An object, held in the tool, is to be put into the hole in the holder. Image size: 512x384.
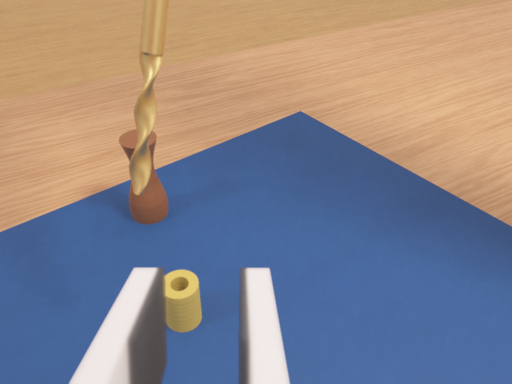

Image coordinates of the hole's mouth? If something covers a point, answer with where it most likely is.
(179, 283)
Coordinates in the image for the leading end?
(137, 191)
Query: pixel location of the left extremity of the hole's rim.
(170, 285)
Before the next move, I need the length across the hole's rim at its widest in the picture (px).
19 px
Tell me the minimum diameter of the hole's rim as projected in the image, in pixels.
14 px
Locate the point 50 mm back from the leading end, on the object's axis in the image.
(147, 93)
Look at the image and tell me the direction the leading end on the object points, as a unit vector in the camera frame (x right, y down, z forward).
[-0.16, 0.94, 0.30]
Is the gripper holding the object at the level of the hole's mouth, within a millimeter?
No
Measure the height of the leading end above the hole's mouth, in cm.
8.0 cm
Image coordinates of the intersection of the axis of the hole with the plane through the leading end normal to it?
(165, 181)
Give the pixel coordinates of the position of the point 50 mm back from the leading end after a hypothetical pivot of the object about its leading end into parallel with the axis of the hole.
(121, 102)
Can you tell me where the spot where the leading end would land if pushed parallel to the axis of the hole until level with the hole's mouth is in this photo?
(156, 294)
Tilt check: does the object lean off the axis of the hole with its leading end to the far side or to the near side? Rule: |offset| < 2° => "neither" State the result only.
Near side
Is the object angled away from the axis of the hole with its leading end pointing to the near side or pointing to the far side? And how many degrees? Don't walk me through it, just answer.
Near side, 17.4°
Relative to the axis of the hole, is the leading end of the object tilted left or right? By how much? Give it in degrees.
Left, 13.8°
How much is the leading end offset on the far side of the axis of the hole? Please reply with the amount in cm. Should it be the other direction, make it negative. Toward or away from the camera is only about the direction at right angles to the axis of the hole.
-0.5
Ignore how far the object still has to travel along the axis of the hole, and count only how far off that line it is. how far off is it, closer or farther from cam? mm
closer, 5 mm
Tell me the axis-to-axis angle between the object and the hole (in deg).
22.1°
